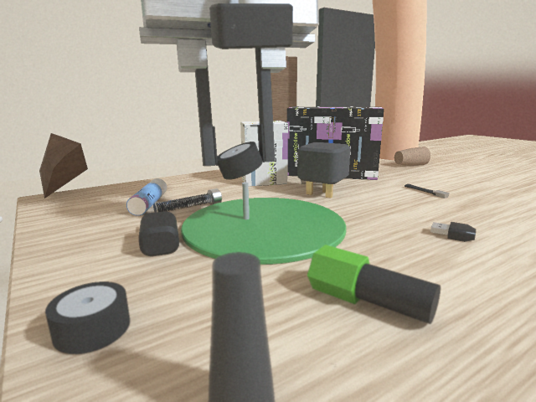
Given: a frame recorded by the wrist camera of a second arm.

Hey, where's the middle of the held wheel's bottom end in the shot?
[243, 169]

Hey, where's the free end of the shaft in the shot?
[245, 183]

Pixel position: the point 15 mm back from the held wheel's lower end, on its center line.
[235, 152]

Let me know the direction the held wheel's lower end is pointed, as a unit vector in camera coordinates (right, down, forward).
[0.36, 0.85, 0.37]

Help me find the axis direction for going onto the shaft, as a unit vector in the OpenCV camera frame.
[0.01, 0.95, 0.31]

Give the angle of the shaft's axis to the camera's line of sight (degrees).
75.2°

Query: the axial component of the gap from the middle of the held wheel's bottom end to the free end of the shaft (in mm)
11.9 mm

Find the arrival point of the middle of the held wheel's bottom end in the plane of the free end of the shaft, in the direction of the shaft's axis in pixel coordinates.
[243, 184]

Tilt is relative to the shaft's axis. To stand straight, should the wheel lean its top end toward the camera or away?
away

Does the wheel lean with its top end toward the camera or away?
toward

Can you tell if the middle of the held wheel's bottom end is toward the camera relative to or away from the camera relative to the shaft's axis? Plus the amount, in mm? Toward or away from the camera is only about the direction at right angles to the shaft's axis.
Can't tell exactly from this view: probably between 13.0 mm toward and 1.0 mm away. I'd look again from closer, or from another side.

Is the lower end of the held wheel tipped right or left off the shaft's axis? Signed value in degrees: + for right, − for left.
21.1

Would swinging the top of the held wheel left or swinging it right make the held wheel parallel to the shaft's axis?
right

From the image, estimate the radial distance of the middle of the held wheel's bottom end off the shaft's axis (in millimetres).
5.6 mm
